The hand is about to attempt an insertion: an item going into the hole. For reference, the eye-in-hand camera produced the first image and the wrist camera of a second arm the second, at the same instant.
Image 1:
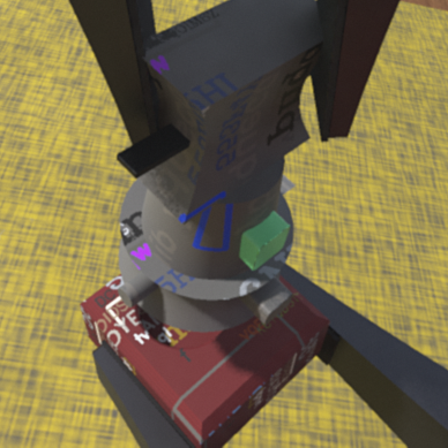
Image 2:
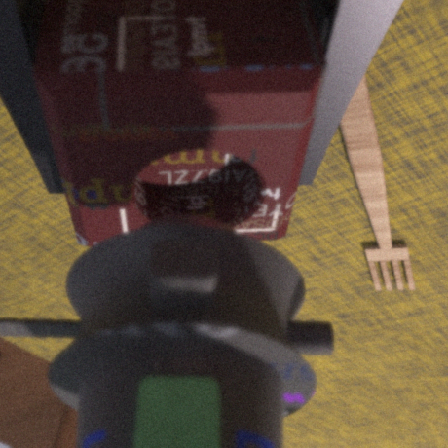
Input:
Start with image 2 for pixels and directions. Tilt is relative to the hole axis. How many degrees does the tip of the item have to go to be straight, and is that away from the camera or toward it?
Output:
4°, toward the camera
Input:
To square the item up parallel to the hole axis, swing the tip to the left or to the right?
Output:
Left
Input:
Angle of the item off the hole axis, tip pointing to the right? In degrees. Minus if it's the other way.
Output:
4
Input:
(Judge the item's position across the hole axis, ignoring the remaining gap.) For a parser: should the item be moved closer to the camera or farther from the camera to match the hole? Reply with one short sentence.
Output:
It should be moved farther from the camera.
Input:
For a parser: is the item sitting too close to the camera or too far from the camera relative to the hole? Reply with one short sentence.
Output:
It is too close to the camera.
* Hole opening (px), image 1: (185, 301)
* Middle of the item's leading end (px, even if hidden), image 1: (197, 274)
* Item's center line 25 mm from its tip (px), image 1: (215, 187)
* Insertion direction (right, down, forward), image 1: [-0.06, 0.65, 0.76]
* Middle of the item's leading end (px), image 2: (187, 252)
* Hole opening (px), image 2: (197, 196)
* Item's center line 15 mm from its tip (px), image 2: (182, 373)
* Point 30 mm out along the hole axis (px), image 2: (214, 438)
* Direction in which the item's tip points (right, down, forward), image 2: [0.02, -0.74, 0.67]
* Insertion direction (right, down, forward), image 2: [-0.05, -0.78, 0.62]
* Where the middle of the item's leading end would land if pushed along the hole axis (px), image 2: (183, 190)
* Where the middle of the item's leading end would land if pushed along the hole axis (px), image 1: (197, 300)
